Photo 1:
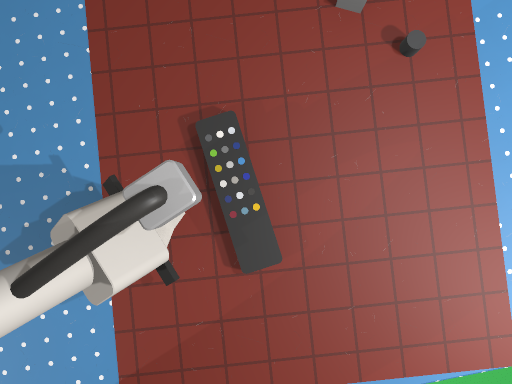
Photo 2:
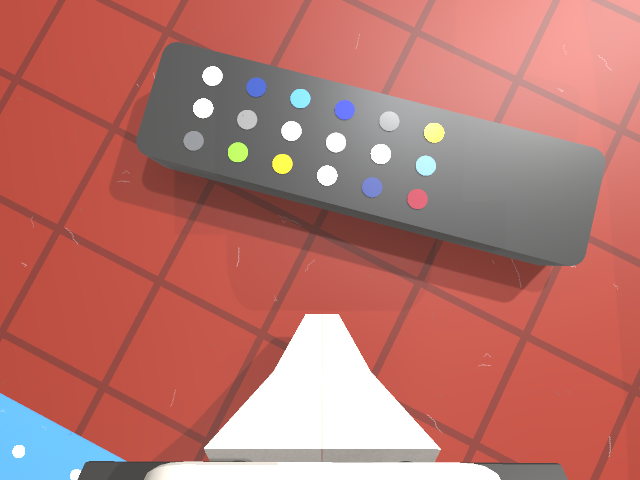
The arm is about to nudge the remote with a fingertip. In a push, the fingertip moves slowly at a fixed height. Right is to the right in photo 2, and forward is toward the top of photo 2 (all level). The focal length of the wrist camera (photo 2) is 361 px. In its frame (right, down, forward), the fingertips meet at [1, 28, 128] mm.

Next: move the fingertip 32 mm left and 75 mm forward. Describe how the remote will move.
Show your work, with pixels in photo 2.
The push goes from [322, 319] to [236, 114].
In photo 2, it goes mostly up.
The center of mass is at [366, 158].
The push's line passes left of the center of mass.
Pushing up, left of the center of mass, turns it clockwise.
Answer: It slides, and turns clockwise by about 15° (seen from above).
